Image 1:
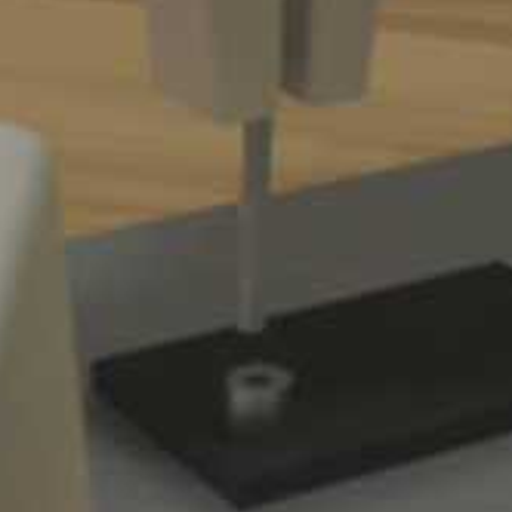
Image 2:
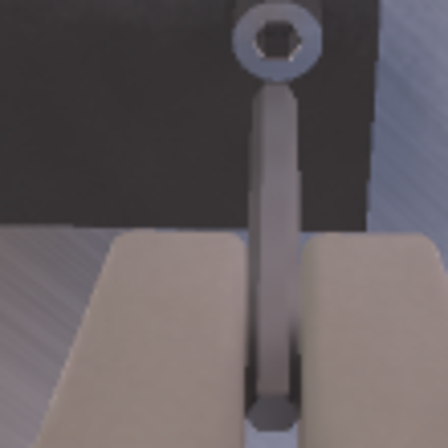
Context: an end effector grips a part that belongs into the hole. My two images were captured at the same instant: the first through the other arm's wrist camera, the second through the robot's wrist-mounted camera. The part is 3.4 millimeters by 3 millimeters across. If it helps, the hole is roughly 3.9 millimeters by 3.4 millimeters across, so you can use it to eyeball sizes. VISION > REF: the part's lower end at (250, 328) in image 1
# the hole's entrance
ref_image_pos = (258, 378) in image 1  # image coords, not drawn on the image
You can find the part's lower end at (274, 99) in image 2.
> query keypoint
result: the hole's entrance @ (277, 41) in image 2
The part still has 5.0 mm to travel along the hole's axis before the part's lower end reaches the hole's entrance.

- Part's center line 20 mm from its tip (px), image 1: (257, 160)
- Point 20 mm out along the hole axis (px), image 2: (277, 178)
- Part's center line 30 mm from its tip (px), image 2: (273, 354)
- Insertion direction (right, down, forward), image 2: [0.00, -0.49, 0.87]
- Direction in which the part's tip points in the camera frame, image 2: [0.00, -0.49, 0.87]
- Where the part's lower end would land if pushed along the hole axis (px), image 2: (274, 68)
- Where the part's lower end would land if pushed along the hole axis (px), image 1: (248, 369)

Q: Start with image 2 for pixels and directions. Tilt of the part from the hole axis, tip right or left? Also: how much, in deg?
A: 0°

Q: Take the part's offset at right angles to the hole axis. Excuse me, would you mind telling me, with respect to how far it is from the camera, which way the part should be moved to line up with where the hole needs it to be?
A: Nearer the camera

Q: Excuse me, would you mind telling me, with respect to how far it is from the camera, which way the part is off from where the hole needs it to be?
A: Too far from the camera
